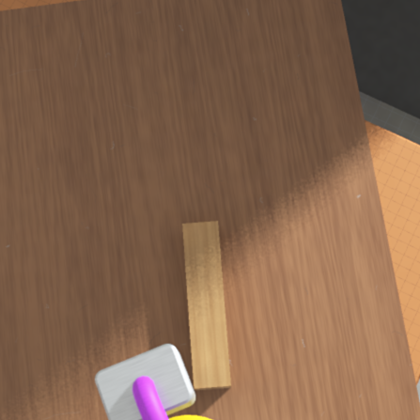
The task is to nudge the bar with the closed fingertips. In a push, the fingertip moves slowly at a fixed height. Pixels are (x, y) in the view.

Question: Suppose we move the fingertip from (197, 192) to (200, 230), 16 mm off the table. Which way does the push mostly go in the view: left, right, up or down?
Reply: down

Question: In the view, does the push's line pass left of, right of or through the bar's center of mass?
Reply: Through it

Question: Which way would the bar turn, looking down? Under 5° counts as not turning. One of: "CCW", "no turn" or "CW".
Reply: no turn
